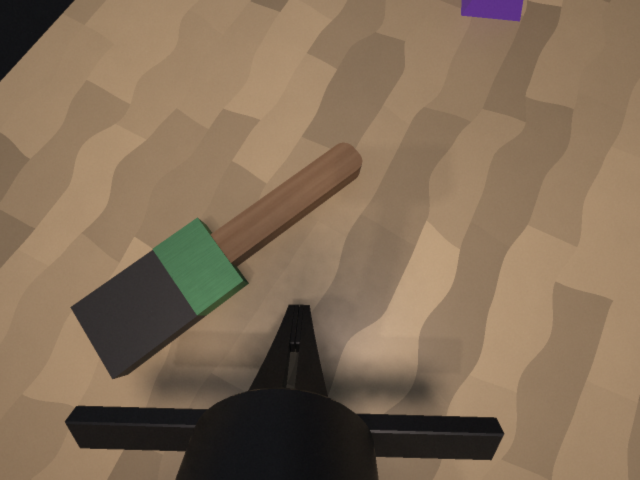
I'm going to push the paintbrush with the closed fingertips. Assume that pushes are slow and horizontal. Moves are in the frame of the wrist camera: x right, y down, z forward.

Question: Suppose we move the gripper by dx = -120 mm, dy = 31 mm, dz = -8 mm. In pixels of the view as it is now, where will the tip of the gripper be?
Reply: (40, 377)

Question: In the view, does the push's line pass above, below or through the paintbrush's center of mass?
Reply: Below it

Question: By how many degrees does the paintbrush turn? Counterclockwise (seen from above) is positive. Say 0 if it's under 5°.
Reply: -8

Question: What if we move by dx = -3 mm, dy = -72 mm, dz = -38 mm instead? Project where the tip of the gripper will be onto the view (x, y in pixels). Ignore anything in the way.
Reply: (283, 135)
